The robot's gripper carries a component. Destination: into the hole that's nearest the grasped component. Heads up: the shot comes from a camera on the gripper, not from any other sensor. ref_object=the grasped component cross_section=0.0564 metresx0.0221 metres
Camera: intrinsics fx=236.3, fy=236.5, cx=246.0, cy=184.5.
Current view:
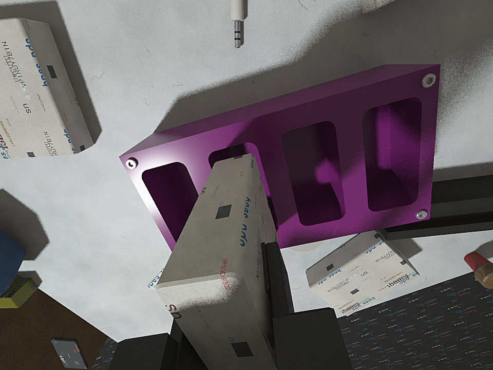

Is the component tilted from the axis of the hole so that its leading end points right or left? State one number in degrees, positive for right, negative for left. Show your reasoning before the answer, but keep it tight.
Leading end at [248, 202]
50 mm back along its center line: [240, 272]
If it were straight, that would be at [245, 271]
The difference has a component of 5.3 px left
At about 2.65 px/mm, that's 5.3 / 2.65 = 2.0 mm
Its back end leans asin(2.0 / 50) = 2° that way, so its leading end points right
=> 2
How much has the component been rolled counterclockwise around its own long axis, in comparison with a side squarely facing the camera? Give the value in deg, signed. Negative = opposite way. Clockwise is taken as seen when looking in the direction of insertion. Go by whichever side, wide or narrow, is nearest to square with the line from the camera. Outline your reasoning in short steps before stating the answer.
Across its leading end, its midline runs from [230, 206] to [265, 198]
Square to the camera, that would run from [229, 200] to [266, 204]
So it's rolled about 21° counterclockwise
=> 21
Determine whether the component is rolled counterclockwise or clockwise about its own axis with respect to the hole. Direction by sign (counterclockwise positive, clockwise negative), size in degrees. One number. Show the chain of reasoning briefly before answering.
Across its leading end, its midline runs from [230, 206] to [265, 198]
Matched to the hole, that would run from [230, 206] to [265, 198]
So it's rolled about 0°
=> 0
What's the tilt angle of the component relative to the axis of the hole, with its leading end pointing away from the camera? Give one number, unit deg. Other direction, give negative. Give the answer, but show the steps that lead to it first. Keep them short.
Leading end at [248, 202]
50 mm back along its center line: [240, 272]
If it were straight, that would be at [245, 271]
The difference has a component of 1.6 px away from the camera
At about 1.92 px/mm, that's 1.6 / 1.92 = 0.8 mm
Its back end leans asin(0.8 / 50) = 1° that way, so its leading end points toward the camera
=> -1
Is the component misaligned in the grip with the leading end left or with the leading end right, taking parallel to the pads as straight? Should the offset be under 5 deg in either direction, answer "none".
none
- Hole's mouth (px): [246, 195]
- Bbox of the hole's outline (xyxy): [205, 140, 280, 240]
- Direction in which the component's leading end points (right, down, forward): [0.07, -0.47, 0.88]
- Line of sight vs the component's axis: 32 deg
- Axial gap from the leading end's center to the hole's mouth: 7.1 mm
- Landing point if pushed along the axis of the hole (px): [248, 196]
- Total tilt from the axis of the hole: 2 deg
